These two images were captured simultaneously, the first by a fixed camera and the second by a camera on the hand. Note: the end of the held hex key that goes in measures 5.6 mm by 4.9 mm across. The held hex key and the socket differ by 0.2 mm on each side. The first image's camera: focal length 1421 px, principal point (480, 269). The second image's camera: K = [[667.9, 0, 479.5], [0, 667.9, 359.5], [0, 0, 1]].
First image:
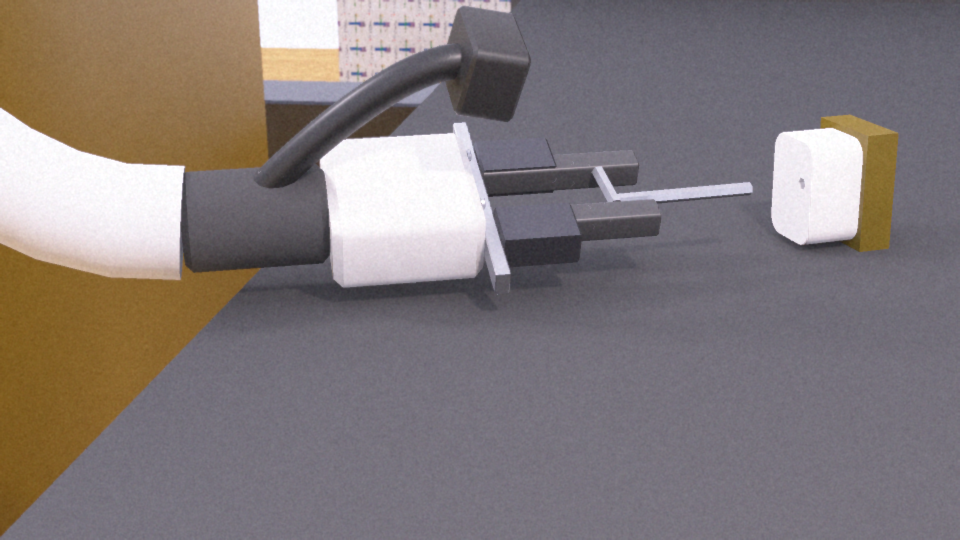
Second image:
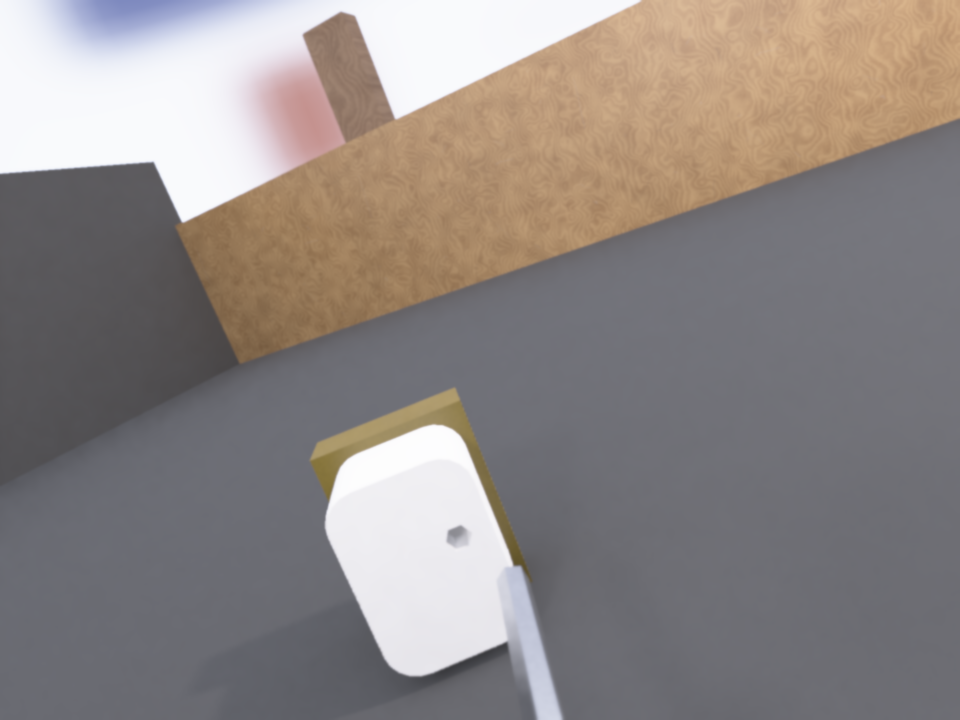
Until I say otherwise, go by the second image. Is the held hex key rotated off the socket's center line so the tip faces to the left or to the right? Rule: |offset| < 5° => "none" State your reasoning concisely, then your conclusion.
Tip at (512, 578)
30 mm back along its center line: (540, 697)
If it were straight, that would be at (549, 693)
The difference has a component of 10.2 px to the left
At about 7.76 px/mm, that's 10.2 / 7.76 = 1.3 mm
Its tail end leans asin(1.3 / 30) = 2° that way, so its tip points to the right
Answer: none
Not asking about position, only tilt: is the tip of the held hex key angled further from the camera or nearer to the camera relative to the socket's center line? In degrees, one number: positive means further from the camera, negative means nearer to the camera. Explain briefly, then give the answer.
If it were straight, the held hex key would be seen about 30° from end-on
It's seen about 30° from end-on
Its tail end leans 30 - 30 = 0°
Answer: 0
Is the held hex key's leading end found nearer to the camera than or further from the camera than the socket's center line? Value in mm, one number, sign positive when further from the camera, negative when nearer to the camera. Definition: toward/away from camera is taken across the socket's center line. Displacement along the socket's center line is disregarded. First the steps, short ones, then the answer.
The second image: tip at (512, 578), socket at (458, 537)
The first image: tip at (750, 188), socket at (801, 184)
Let g be the gap along the axis, d the offset away from the second image's camera, and s the offset to the right in the second image
s ≈ 8.0 mm
In the second image it looks 8.5 mm out along the axis: 0.43 g + 0.9 d - 0.06 s = 8.5
In the first image it looks 21.5 mm out along the axis: 0.87 g + 0.21 d - 0.45 s = 21.5
Solving: g = 29.9 mm, d = -4.3 mm
Answer: -4.3
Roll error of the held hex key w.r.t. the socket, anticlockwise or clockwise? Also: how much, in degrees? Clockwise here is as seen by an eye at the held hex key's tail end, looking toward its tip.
Clockwise, 21°
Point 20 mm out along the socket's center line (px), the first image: (760, 188)
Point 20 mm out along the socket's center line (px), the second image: (467, 584)
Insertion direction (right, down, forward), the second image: [-0.11, -0.17, 0.98]
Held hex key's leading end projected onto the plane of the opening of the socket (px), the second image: (490, 510)
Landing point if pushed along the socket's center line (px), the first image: (812, 182)
